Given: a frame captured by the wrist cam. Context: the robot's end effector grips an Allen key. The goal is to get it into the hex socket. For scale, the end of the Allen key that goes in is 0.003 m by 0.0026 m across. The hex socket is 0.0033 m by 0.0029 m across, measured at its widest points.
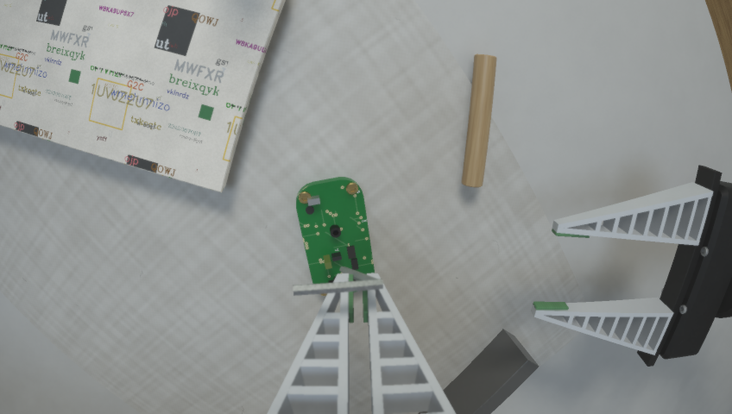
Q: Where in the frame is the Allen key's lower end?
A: (342, 269)
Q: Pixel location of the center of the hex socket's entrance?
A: (335, 232)
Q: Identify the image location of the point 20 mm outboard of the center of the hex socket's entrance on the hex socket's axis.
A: (340, 249)
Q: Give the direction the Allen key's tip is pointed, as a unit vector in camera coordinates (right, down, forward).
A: [-0.21, 0.09, 0.97]
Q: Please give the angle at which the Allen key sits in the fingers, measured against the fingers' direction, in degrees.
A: 40.0°
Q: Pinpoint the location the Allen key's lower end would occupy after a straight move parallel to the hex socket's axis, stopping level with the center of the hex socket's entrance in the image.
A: (333, 235)
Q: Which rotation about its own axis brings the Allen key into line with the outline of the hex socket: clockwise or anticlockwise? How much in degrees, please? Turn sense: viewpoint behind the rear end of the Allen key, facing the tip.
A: Can't tell exactly from this view: probably between 8.0° clockwise and 36.0° anticlockwise. I'd look again from closer, or from another side.
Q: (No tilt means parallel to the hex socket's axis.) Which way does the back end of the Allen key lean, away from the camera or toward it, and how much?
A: Toward the camera, 23.5 degrees.
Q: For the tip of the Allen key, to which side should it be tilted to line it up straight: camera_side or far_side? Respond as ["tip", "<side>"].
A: ["tip", "camera_side"]
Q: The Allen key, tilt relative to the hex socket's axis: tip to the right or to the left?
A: left
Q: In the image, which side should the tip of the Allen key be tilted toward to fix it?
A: Right
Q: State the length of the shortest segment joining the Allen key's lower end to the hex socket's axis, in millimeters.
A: 1.9 mm
